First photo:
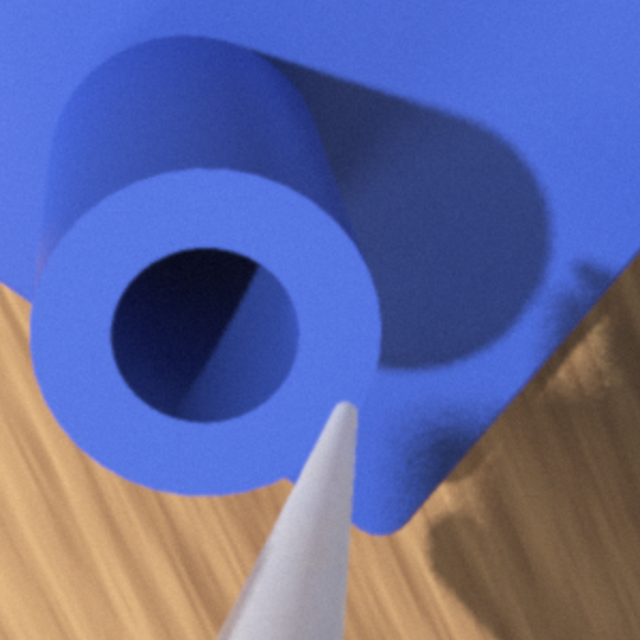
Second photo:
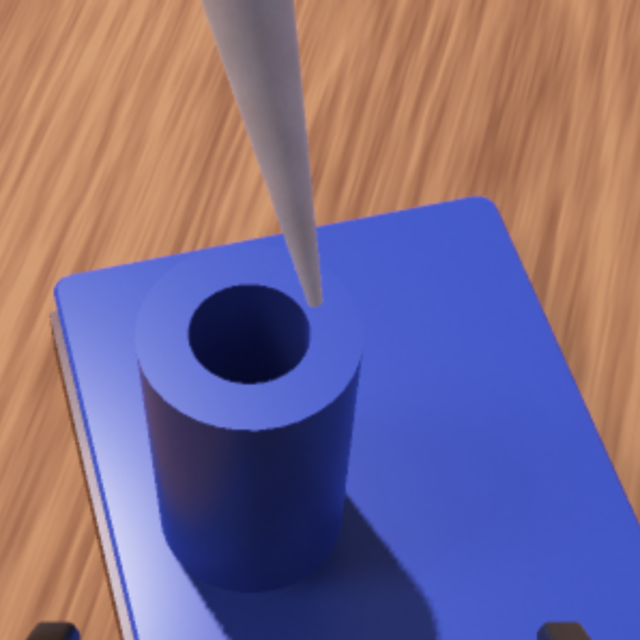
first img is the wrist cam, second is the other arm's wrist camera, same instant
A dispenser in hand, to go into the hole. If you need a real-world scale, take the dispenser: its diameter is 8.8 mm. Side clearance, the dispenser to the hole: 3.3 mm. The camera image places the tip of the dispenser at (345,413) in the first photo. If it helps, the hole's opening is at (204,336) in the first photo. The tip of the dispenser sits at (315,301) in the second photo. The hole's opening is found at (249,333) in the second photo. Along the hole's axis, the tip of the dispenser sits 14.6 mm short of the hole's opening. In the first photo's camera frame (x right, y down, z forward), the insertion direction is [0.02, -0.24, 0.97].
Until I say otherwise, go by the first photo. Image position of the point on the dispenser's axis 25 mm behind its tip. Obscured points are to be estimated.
(298,586)

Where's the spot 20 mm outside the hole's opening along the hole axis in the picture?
(217,443)

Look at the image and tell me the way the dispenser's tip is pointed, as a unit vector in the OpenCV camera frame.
[0.25, -0.25, 0.93]

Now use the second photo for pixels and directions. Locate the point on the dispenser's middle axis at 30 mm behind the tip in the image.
(265,76)

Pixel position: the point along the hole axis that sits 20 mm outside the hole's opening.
(248,225)

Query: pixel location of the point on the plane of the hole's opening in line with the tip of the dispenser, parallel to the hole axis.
(310,374)

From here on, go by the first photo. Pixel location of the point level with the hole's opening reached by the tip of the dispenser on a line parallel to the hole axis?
(325,337)

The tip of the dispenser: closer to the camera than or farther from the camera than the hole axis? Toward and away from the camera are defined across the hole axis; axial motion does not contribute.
Farther

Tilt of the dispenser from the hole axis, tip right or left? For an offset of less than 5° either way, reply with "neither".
Right

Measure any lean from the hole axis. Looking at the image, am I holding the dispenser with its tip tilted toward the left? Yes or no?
No

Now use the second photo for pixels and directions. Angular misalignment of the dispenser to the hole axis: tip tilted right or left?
Right

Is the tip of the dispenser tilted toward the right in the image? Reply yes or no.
yes

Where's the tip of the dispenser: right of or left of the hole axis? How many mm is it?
Right, 7.7 mm

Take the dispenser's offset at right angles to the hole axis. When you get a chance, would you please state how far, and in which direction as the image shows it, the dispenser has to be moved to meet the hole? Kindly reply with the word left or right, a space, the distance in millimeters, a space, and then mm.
left 7.7 mm
